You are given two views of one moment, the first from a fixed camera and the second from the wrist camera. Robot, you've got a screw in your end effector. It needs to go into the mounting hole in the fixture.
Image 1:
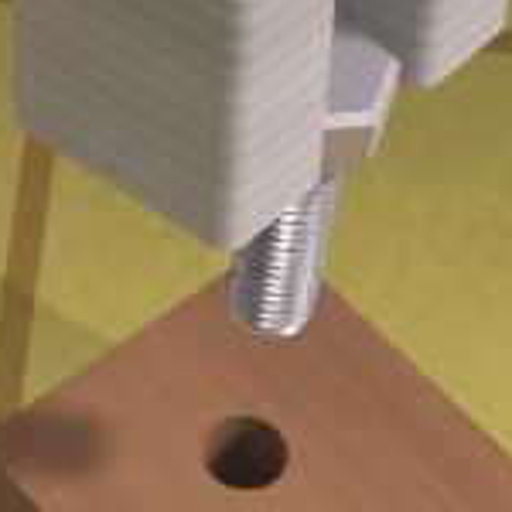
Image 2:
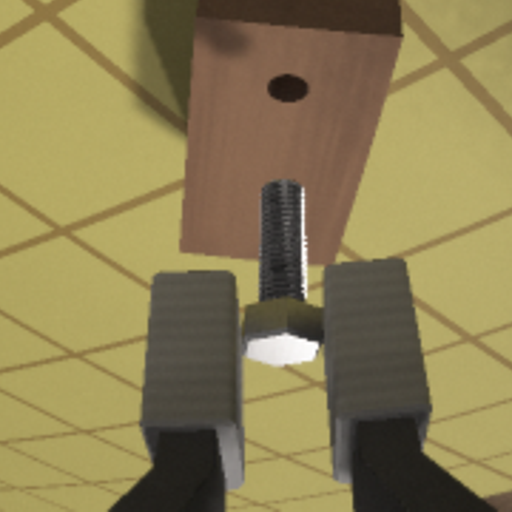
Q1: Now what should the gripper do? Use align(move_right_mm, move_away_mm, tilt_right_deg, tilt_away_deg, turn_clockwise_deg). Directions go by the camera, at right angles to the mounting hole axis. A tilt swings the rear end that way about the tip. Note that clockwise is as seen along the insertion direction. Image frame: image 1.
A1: align(-0.1, 0.1, -2, -2, 0)
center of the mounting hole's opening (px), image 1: (244, 452)
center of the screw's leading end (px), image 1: (268, 303)
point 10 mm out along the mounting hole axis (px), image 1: (256, 376)
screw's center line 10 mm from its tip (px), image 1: (287, 211)
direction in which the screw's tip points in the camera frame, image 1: [-0.07, 0.66, 0.75]
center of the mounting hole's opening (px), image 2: (287, 88)
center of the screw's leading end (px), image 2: (282, 190)
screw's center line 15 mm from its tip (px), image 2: (282, 284)
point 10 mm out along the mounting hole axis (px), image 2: (285, 139)
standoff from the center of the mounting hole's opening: 18.9 mm
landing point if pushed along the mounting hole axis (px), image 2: (288, 89)
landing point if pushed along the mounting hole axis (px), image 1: (246, 454)
